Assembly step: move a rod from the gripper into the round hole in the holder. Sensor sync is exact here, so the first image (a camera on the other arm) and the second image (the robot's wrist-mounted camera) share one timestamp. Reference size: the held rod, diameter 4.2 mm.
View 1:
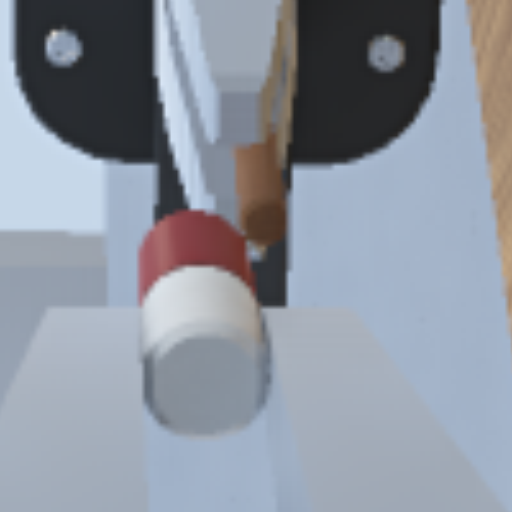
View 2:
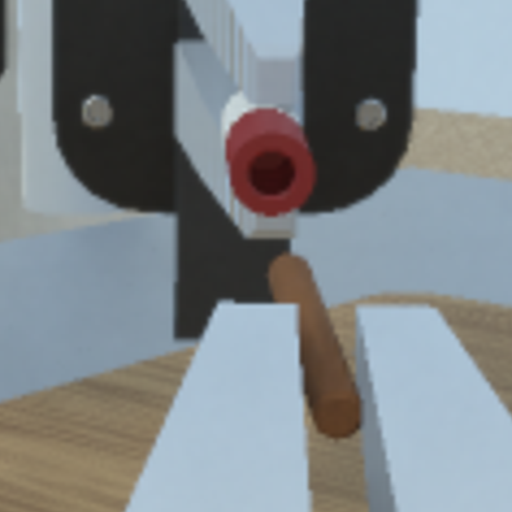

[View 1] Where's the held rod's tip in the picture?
(263, 223)

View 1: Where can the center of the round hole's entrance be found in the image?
(193, 263)

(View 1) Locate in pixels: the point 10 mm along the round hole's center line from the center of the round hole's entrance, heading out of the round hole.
(189, 225)

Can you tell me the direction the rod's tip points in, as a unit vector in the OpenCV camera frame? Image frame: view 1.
[-0.02, 0.24, -0.97]

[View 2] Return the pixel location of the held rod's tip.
(289, 272)

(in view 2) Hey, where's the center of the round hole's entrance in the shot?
(272, 174)

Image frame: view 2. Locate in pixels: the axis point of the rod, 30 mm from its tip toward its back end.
(330, 391)

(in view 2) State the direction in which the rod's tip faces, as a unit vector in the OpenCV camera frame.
[-0.09, -0.26, 0.96]

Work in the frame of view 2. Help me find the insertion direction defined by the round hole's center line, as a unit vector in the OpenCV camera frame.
[-0.05, -0.22, 0.97]

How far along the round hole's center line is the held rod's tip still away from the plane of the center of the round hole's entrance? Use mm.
13 mm

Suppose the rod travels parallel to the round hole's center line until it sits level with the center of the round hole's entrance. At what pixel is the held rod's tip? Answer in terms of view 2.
(279, 235)

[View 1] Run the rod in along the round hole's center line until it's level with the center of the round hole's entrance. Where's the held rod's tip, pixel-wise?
(274, 275)

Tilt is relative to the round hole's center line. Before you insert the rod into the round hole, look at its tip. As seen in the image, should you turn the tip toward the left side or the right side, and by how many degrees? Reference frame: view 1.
The right side, 2 degrees

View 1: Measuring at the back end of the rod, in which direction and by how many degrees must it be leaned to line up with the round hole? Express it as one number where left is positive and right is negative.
+2°

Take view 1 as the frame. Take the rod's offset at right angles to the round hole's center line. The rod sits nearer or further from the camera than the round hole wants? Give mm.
Further, 2 mm.

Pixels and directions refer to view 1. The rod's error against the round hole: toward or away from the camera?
Away

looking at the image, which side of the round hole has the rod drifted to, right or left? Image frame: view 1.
right

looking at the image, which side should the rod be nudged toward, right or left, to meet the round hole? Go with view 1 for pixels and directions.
left
